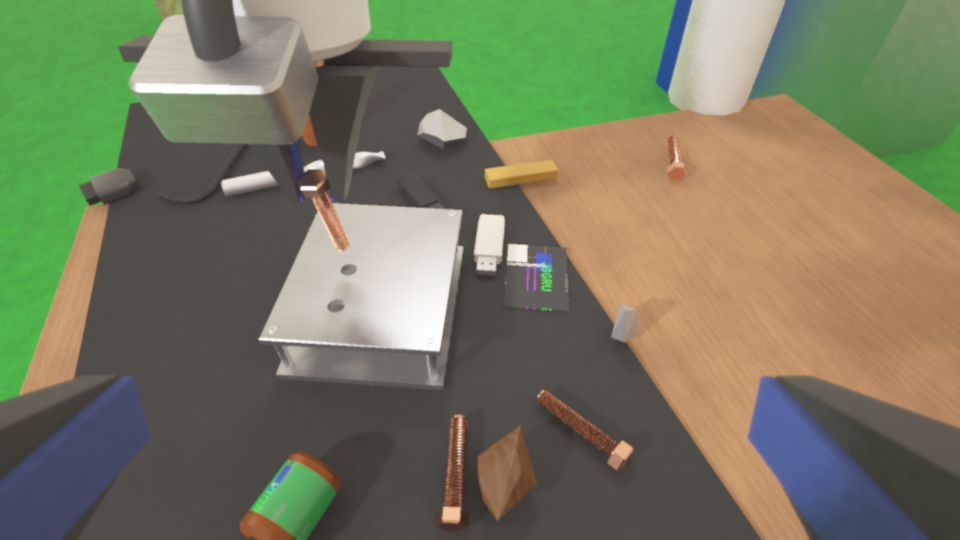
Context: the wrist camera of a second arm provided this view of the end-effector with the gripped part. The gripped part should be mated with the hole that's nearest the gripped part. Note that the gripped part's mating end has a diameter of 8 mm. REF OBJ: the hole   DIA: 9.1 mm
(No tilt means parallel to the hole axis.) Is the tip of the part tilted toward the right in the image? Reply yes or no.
yes

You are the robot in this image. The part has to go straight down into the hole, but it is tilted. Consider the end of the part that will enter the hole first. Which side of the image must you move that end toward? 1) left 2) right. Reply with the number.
1

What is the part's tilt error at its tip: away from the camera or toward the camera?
The tip is off by 8.4° away from the camera.

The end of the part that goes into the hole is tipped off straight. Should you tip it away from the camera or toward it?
toward

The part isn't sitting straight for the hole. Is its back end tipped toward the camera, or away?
Toward
